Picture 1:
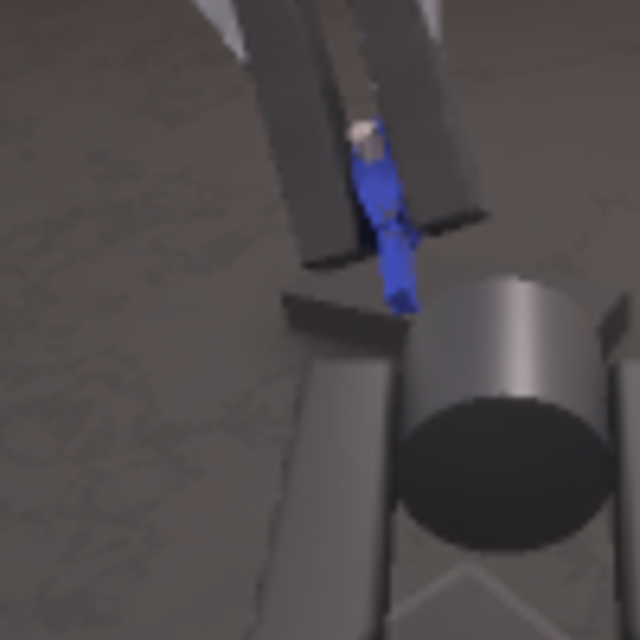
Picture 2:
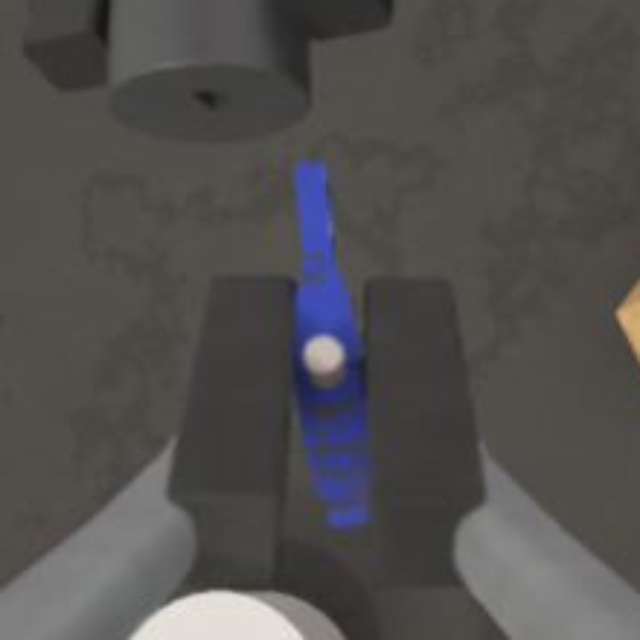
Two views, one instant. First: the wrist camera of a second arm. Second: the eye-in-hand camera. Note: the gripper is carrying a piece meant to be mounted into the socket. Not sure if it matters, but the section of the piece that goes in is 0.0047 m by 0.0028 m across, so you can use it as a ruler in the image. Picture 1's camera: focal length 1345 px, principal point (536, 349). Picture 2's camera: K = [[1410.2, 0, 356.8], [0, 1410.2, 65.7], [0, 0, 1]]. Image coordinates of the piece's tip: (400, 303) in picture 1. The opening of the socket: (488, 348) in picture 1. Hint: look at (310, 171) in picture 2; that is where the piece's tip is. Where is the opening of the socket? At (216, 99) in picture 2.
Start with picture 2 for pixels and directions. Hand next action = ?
Tilt the piece's rear end 4° left and 8° away from the camera, pivoting on its leading end. Turn it 18° counterclockwise, as seen from its rear end. Move the piece 9.6 mm left and 3.4 mm away from the camera. Then guide it straight in.
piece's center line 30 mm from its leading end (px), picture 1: (384, 151)
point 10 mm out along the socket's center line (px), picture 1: (488, 294)
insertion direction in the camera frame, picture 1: [0.02, 0.62, -0.78]
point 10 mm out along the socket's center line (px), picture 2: (215, 188)
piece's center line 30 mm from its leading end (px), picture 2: (340, 465)
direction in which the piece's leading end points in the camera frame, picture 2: [-0.11, -0.84, 0.53]
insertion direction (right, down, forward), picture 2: [-0.03, -0.91, 0.42]
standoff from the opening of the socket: 9.6 mm
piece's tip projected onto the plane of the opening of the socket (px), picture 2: (308, 85)
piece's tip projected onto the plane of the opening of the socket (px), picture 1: (395, 356)
